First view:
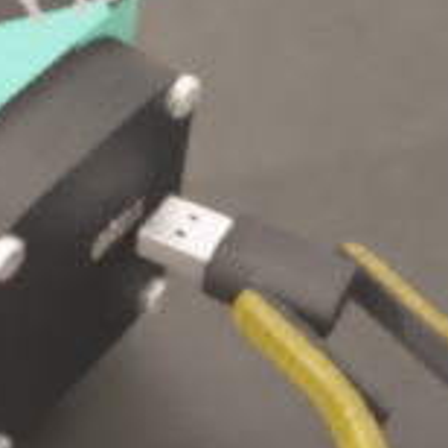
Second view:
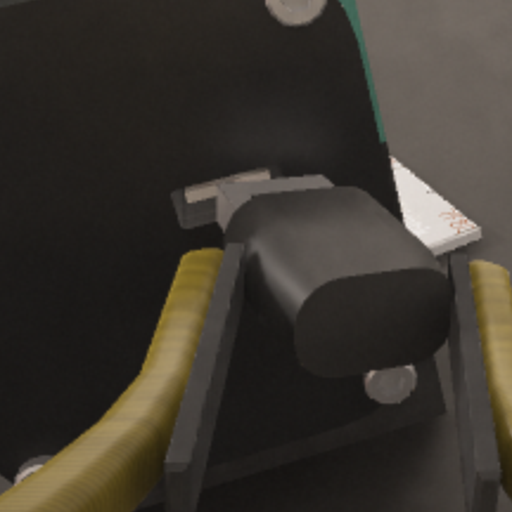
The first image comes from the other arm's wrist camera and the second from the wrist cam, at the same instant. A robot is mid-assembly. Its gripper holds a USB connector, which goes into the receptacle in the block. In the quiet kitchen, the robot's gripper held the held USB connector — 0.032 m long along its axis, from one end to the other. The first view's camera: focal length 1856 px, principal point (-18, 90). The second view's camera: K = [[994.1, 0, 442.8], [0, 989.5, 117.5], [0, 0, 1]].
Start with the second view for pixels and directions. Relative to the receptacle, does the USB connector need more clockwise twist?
No.
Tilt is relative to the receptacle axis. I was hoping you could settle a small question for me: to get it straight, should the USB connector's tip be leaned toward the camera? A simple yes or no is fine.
Yes
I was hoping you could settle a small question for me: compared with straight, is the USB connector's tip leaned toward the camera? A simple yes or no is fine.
No
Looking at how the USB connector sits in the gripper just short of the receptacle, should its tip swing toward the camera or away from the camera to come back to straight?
Its tip should swing 3° toward the camera.
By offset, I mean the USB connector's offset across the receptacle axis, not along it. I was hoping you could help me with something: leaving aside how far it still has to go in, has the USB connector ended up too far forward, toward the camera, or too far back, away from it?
forward
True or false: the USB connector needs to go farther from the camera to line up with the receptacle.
True
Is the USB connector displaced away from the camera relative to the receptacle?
No
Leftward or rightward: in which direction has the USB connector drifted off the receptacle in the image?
Rightward
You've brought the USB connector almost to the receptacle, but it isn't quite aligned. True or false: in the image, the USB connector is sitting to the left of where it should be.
False
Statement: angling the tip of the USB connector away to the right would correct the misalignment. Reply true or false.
true
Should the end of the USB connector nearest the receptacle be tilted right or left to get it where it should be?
right
